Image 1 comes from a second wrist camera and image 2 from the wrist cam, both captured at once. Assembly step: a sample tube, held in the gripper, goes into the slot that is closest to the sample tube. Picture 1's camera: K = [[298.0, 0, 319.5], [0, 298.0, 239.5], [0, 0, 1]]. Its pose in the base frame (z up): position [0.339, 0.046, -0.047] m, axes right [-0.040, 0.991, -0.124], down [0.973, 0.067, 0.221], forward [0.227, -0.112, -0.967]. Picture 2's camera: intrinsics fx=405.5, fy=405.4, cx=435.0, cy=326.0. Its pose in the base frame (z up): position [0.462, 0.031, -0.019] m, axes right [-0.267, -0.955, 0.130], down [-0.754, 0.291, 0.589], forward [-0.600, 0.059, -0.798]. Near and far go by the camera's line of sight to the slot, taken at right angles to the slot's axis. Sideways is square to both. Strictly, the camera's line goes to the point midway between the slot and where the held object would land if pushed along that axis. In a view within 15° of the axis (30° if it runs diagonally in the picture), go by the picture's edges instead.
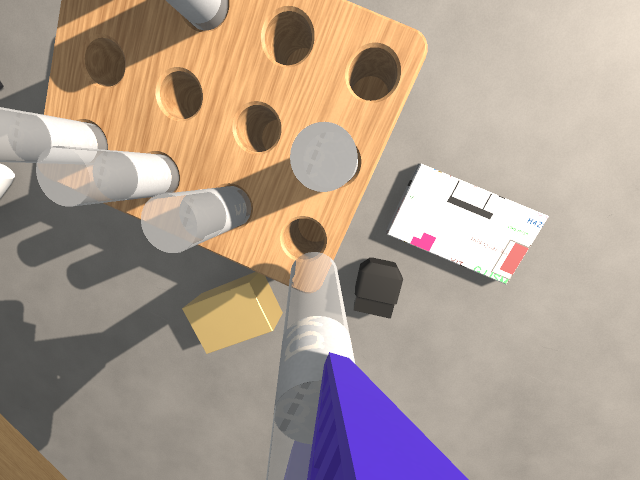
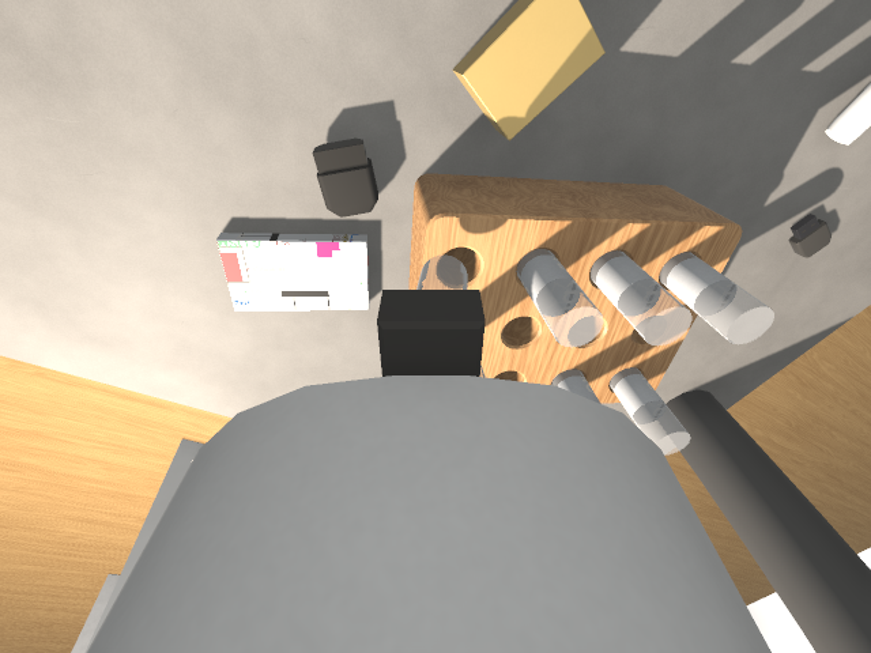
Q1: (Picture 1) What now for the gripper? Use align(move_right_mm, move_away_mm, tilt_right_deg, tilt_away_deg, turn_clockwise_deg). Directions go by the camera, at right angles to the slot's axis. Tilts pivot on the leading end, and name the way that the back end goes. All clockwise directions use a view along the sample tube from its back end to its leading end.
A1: align(-11.1, -4.1, -13, -3, 0)
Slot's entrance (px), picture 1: [303, 239]
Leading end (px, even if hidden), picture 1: [314, 272]
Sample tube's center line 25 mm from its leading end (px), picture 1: [315, 308]
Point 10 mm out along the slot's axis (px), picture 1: [299, 244]
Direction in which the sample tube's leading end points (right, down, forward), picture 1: [-0.04, -0.38, 0.93]
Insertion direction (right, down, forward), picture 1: [0.12, -0.22, 0.97]
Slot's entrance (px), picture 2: [460, 268]
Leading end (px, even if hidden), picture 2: [444, 276]
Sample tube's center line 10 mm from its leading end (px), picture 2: [442, 286]
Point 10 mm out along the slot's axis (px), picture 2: [464, 279]
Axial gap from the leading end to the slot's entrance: 17.7 mm
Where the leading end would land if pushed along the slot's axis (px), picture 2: [438, 256]
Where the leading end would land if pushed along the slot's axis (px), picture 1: [319, 259]
